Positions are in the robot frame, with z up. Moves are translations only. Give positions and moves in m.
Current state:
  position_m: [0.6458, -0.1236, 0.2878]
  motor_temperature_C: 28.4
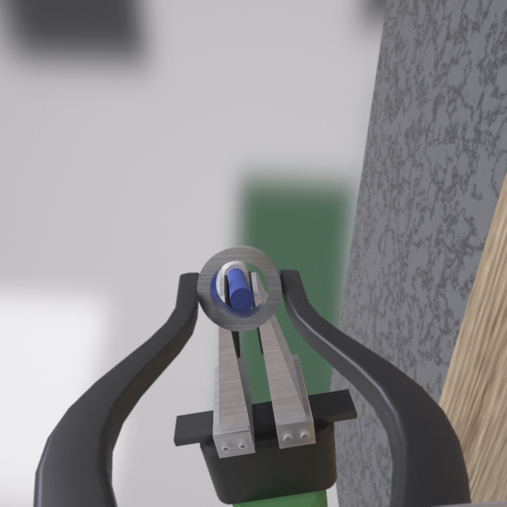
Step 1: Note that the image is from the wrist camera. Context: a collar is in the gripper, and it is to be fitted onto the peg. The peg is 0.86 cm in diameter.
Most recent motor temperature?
28.4 C
